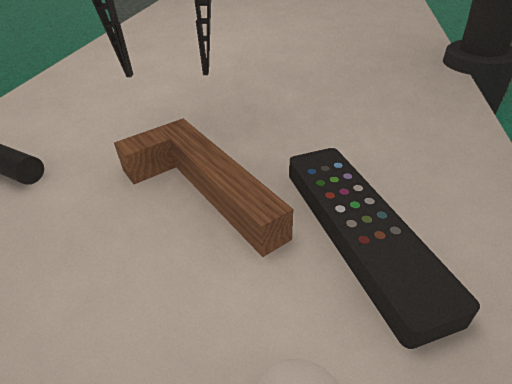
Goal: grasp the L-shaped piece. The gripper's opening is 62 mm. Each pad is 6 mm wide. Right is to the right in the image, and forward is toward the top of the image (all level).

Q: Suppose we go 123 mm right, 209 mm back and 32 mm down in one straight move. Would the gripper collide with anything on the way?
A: No.
